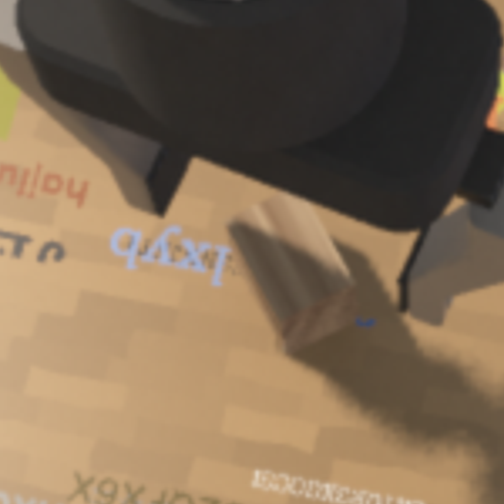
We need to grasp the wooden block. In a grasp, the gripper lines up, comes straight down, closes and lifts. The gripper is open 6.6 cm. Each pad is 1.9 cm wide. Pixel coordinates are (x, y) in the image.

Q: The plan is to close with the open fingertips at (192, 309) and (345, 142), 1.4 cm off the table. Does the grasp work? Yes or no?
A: Yes
